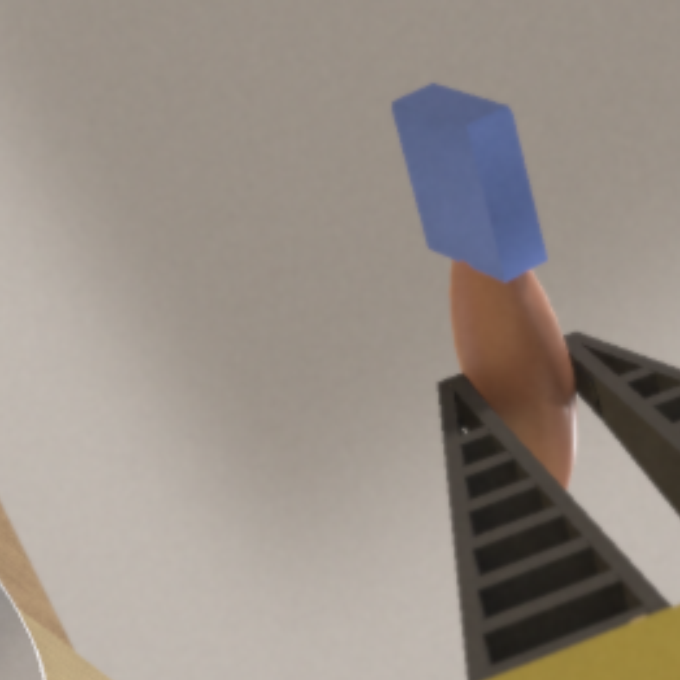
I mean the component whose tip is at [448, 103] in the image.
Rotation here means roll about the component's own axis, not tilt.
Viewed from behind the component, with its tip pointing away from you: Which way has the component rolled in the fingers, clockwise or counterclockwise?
clockwise

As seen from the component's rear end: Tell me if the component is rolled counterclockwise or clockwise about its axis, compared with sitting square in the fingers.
clockwise

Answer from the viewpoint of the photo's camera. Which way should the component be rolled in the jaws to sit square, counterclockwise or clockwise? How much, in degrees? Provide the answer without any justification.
clockwise, 16 deg

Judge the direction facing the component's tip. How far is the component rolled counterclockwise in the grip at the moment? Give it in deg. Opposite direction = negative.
16
